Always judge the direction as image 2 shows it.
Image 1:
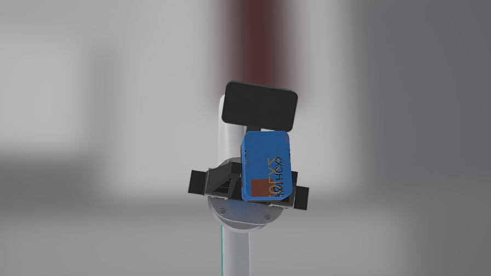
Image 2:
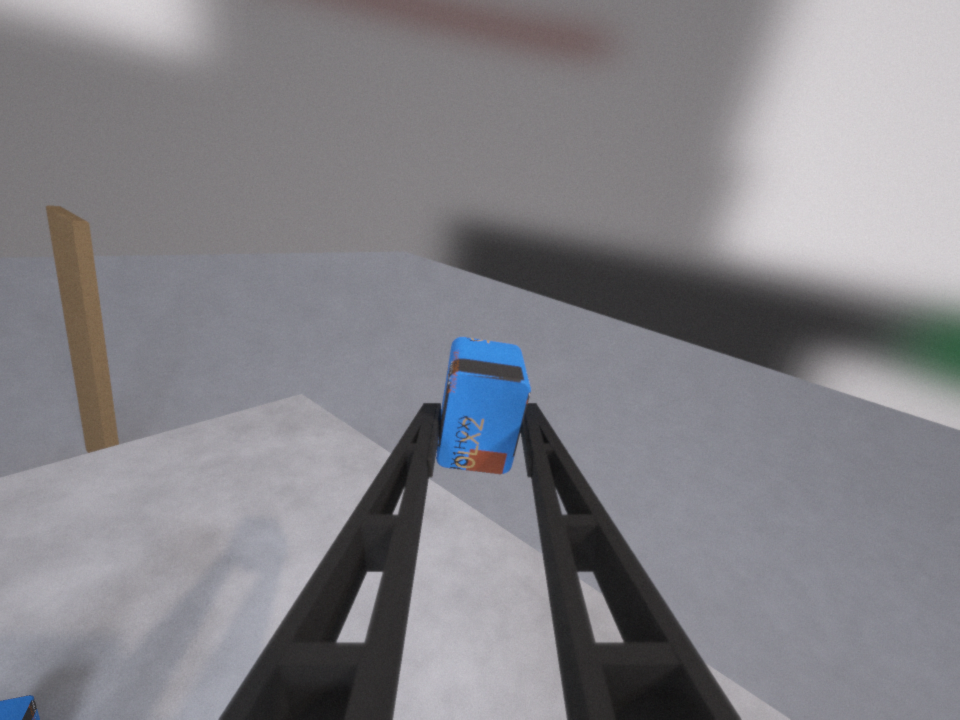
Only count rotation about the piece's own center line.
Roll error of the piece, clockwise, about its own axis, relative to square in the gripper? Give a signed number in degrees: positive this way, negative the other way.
10
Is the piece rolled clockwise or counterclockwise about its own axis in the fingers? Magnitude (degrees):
Clockwise, 10 degrees
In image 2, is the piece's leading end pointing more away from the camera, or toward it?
Away
